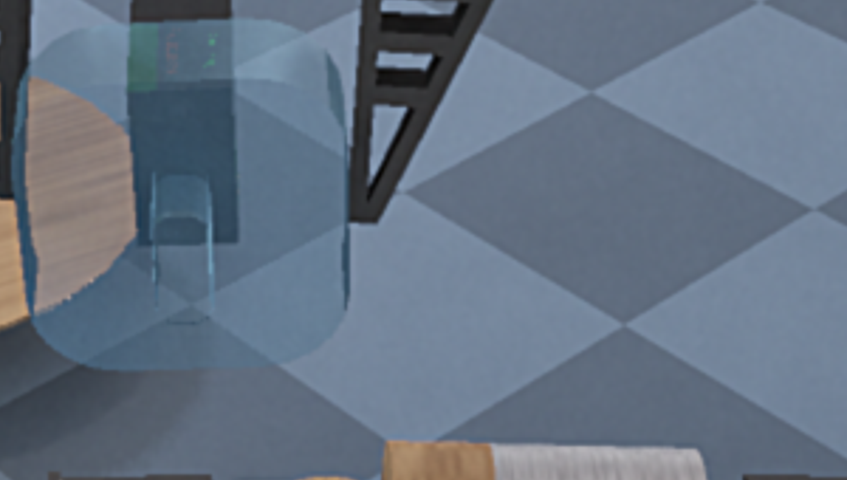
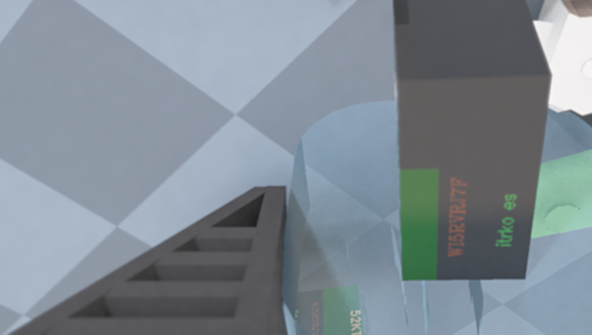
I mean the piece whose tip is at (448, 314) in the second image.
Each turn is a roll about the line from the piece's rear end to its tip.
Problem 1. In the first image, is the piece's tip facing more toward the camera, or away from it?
toward
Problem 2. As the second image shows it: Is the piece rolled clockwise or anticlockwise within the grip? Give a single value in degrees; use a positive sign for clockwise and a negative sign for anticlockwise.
+3.5
